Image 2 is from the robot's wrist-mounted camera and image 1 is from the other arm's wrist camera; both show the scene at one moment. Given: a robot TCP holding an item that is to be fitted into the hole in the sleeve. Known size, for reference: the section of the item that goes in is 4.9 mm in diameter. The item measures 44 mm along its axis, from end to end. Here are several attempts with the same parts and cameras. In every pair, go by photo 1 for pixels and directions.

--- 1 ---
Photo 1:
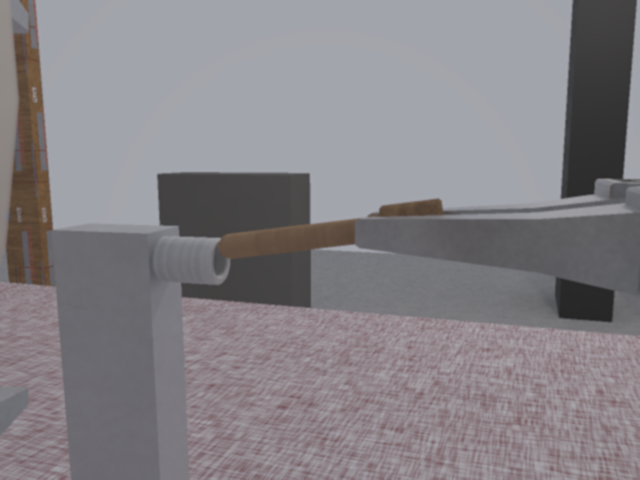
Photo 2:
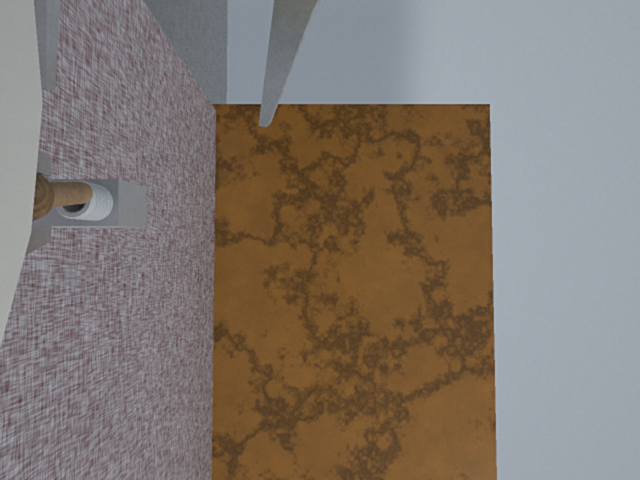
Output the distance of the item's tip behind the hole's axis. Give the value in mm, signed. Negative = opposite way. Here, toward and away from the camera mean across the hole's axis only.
-2.0
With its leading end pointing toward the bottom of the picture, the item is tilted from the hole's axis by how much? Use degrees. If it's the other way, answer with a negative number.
9
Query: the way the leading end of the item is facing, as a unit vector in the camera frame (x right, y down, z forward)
[-0.98, 0.11, 0.19]
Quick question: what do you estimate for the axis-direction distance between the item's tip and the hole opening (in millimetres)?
0.4

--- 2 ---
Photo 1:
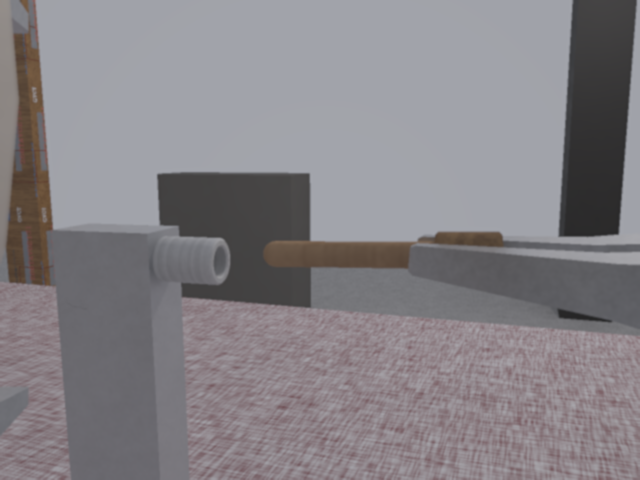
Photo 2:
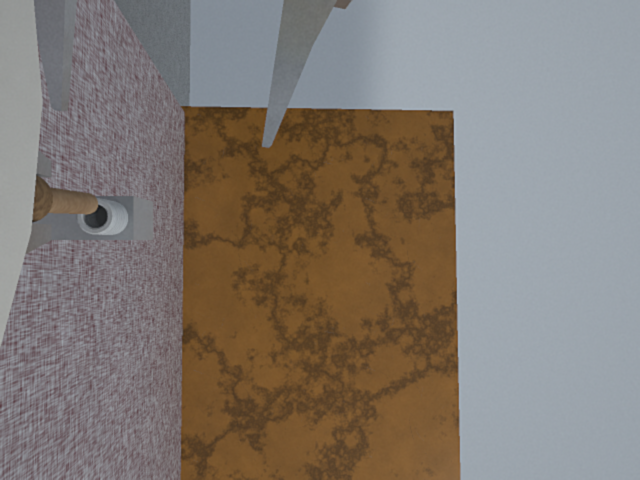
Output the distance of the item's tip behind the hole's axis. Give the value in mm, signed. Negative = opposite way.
-2.8
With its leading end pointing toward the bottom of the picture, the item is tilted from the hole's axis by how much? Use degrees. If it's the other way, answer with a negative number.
2
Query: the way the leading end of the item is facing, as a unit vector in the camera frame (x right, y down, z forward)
[-0.97, -0.01, 0.24]
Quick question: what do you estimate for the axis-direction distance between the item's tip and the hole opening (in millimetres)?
10.3
